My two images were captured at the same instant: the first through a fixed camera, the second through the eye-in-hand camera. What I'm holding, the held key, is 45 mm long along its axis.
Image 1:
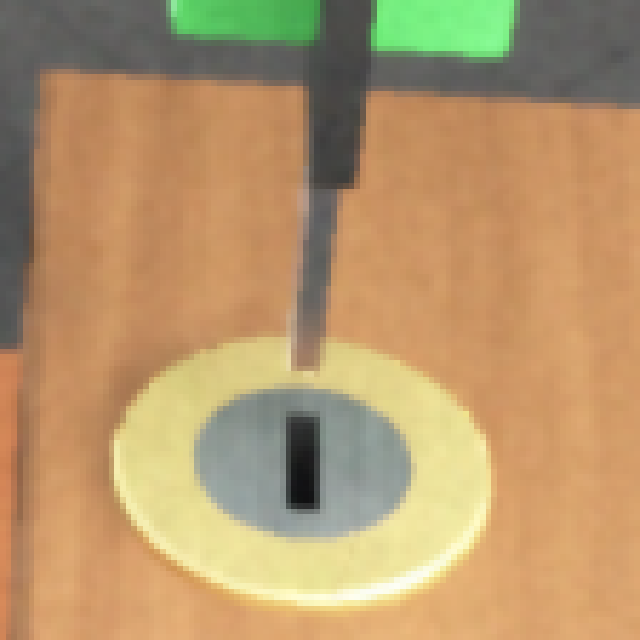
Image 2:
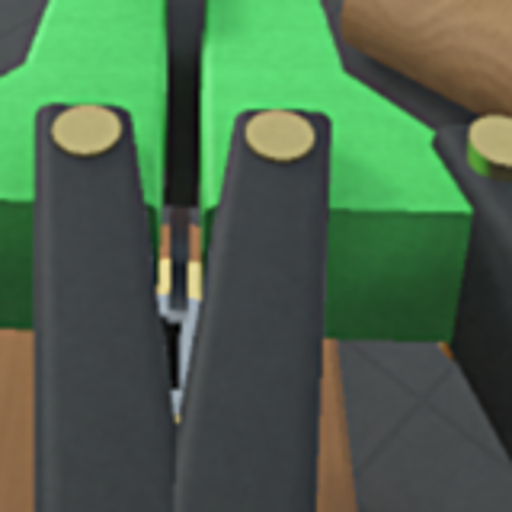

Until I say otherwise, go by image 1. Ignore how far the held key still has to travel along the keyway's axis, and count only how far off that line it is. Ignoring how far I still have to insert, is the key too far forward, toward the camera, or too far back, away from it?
It's too far back.

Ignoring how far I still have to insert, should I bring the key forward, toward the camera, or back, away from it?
I should bring it forward.

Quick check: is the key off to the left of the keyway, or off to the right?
It's off to the left.

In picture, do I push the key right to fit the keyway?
Yes
